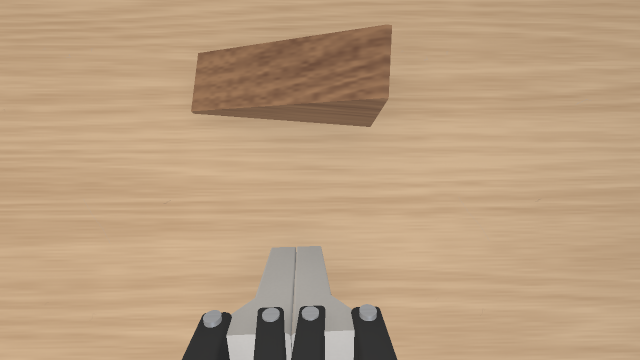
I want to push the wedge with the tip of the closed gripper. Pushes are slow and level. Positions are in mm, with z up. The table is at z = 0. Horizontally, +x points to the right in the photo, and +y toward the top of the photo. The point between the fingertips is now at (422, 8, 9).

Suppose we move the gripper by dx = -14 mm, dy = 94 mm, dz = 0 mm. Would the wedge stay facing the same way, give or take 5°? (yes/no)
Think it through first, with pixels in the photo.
The push goes from (297, 268) to (266, 36).
In the photo, it goes mostly up.
The center of mass is at (309, 82).
The push's line passes left of the center of mass.
Pushing up, left of the center of mass, turns it clockwise.
Answer: no

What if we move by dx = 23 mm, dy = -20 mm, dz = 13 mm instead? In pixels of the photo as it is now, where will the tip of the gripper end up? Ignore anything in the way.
(363, 335)

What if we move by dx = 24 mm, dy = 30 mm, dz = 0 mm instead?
(357, 189)
